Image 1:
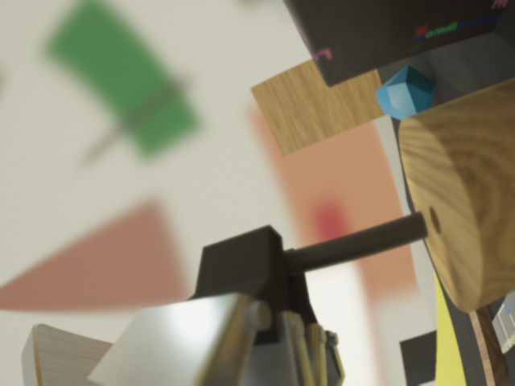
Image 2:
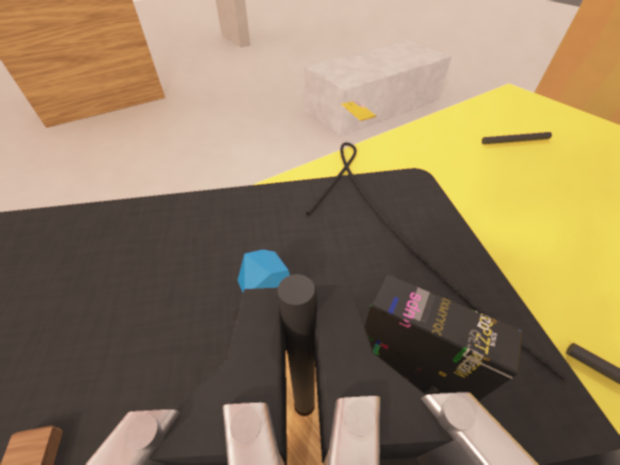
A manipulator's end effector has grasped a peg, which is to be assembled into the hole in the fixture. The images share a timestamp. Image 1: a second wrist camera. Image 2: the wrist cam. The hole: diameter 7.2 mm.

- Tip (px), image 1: [423, 224]
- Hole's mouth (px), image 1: [434, 220]
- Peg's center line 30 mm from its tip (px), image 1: [308, 258]
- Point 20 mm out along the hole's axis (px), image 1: [358, 247]
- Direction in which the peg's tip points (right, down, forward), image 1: [0.87, -0.32, -0.39]
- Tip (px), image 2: [304, 401]
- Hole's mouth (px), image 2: [304, 404]
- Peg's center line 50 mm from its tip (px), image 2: [298, 325]
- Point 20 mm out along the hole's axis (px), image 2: [304, 385]
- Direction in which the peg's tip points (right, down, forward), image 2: [0.02, 0.70, 0.72]
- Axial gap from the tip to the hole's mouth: 3.0 mm
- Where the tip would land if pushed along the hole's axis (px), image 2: [304, 404]
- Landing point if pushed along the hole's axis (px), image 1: [434, 219]
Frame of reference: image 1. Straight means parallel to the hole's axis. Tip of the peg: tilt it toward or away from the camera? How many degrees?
Away, 2°
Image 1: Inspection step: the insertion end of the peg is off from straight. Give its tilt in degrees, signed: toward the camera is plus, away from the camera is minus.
2°
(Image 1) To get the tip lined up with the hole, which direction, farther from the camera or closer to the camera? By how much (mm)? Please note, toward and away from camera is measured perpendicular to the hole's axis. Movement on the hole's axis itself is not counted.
0.0 mm
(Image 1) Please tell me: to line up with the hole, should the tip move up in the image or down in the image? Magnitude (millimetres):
Down, 0.1 mm
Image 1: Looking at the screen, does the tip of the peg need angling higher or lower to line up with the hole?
Higher
